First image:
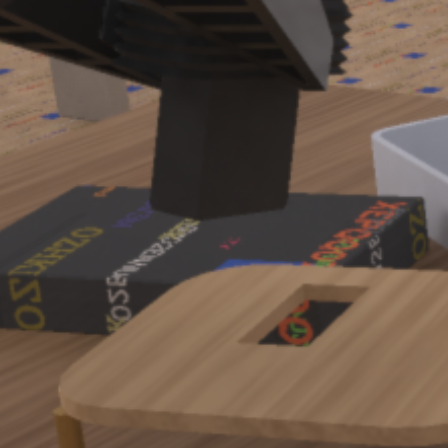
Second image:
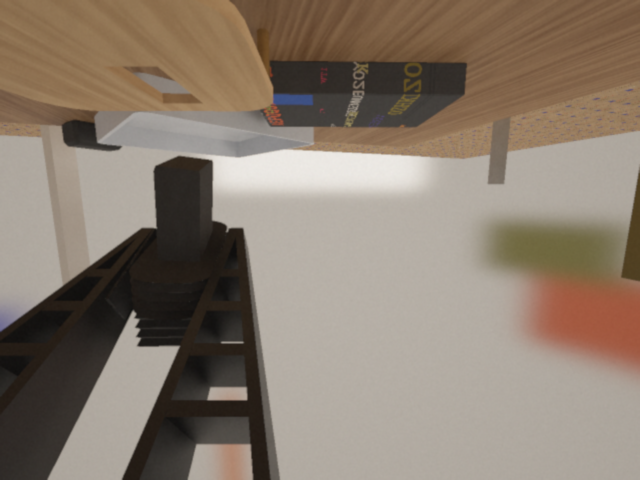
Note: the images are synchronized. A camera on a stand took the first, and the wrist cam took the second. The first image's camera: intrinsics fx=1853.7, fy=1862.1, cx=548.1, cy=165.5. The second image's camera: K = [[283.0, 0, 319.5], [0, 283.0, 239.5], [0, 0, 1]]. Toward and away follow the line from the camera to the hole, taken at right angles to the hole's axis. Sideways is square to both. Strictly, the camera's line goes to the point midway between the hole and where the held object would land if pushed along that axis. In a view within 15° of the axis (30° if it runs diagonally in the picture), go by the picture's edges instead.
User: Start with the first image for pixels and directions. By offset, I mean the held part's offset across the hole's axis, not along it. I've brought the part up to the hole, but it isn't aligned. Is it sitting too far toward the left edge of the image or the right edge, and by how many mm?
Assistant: The left edge, 14.9 mm

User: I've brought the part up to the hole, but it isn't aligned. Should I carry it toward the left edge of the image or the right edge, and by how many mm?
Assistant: The right edge, 14.9 mm
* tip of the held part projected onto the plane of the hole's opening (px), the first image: (235, 328)
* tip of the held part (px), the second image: (187, 162)

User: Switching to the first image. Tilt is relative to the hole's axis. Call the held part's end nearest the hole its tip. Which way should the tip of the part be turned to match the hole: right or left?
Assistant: Right
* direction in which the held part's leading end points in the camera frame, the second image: [0.15, -0.92, -0.35]

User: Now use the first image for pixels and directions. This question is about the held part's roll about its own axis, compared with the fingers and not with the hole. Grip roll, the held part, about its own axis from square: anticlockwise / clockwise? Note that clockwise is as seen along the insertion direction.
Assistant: clockwise
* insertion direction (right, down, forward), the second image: [0.00, -0.99, -0.15]

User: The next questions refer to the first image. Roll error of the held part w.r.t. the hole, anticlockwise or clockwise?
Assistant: clockwise

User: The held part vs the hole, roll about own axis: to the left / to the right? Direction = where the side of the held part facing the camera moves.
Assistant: left
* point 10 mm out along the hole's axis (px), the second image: (163, 117)
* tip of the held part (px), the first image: (219, 209)
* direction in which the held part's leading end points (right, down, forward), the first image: [-0.13, 0.98, 0.15]
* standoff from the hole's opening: 26.7 mm
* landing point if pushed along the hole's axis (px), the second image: (182, 77)
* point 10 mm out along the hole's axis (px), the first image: (299, 270)
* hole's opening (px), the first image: (305, 314)
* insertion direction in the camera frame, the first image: [0.08, 0.95, 0.30]

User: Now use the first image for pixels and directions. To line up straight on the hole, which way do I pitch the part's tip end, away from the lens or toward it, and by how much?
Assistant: Away from the lens, 7°

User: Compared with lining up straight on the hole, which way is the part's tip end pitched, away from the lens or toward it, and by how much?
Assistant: Toward the lens, 7°

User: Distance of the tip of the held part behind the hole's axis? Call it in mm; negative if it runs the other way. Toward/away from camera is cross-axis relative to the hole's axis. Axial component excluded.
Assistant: -2.5

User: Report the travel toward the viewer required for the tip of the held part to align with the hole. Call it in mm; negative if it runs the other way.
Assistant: -2.5
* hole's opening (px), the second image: (160, 87)
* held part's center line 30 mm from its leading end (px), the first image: (234, 66)
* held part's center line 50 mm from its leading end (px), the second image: (189, 290)
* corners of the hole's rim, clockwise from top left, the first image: (236, 342), (303, 283), (370, 286), (308, 346)
